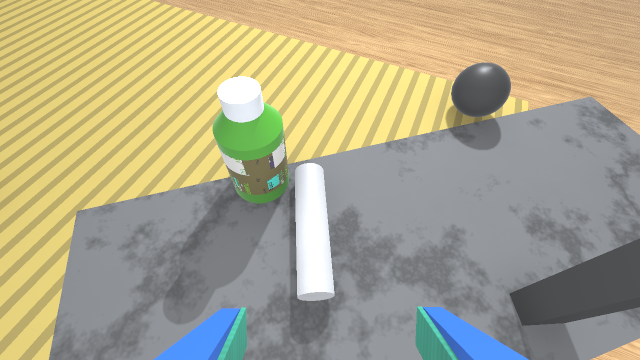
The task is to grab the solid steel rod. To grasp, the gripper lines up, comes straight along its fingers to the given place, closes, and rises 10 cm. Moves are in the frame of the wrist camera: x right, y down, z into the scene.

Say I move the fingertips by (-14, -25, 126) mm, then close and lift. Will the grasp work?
Yes
